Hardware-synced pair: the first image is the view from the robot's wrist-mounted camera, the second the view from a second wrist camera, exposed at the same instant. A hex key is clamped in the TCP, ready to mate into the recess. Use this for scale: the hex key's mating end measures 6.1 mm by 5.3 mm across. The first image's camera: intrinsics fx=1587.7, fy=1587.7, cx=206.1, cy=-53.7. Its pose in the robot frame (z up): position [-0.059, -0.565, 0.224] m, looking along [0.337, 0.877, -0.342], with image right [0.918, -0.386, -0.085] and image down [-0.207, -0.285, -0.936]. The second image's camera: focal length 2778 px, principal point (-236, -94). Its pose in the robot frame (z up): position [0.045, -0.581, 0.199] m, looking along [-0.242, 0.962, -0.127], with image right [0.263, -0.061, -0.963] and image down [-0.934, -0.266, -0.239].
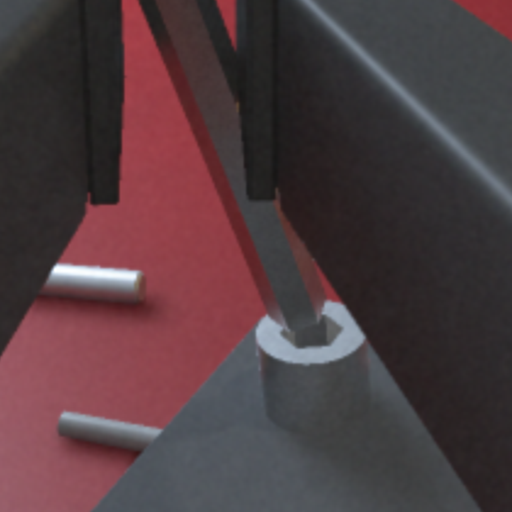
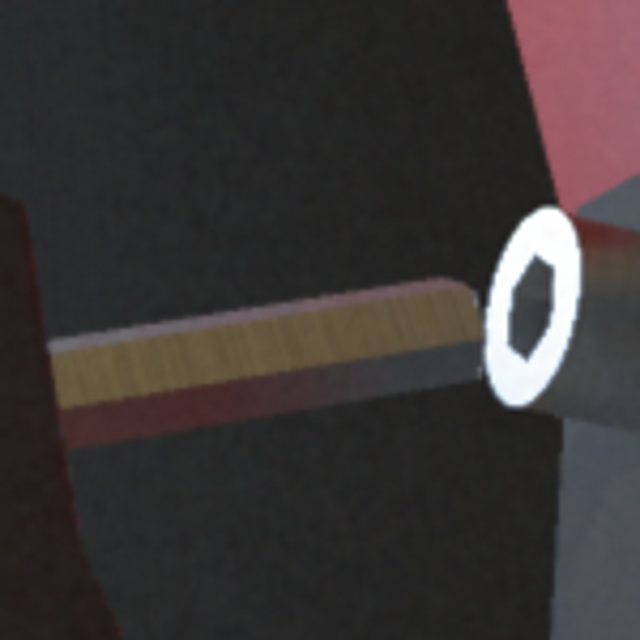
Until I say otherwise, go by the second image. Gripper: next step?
Tilt the hex key's back end 21° toward the top of the picture and 6° further from the camera, pivoting on its leading end. Turn it 8° clockwise, as seen from its back end. Move the hex key 2.0 mm toward the top of the picture and 0.5 mm further from the camera. Then push it straight in.
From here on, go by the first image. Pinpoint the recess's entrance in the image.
(311, 331)
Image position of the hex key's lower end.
(298, 309)
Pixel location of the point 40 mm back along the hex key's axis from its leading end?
(184, 18)
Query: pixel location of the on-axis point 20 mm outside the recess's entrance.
(298, 155)
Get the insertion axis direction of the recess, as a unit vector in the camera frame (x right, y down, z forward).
[0.09, 0.94, 0.34]
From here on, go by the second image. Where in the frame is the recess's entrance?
(531, 306)
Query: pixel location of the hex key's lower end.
(466, 327)
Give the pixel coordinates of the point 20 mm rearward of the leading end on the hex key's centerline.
(135, 382)
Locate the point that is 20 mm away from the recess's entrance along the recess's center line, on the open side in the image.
(198, 227)
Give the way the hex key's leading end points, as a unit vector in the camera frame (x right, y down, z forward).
[0.96, -0.11, 0.24]
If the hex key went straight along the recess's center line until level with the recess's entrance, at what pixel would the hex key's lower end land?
(527, 341)
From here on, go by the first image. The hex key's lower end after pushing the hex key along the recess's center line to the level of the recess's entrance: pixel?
(301, 341)
